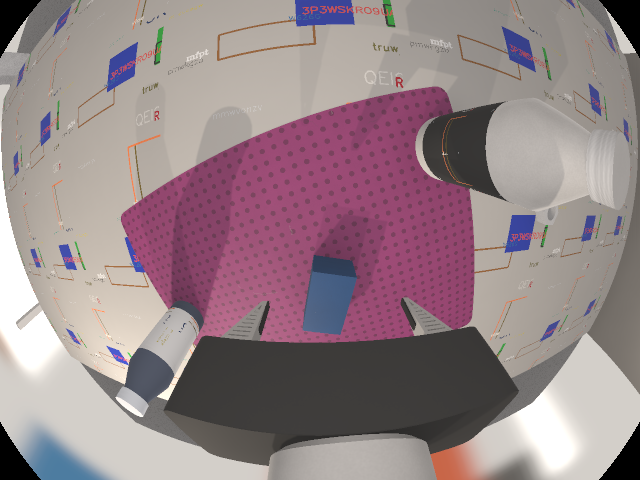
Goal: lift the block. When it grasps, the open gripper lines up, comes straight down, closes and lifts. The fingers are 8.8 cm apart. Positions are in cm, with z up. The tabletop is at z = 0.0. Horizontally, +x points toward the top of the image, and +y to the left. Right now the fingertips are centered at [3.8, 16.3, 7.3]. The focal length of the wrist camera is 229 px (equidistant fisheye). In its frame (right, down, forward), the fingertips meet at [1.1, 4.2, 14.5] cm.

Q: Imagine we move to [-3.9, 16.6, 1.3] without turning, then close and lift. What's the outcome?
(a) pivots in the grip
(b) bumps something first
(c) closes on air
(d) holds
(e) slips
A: c
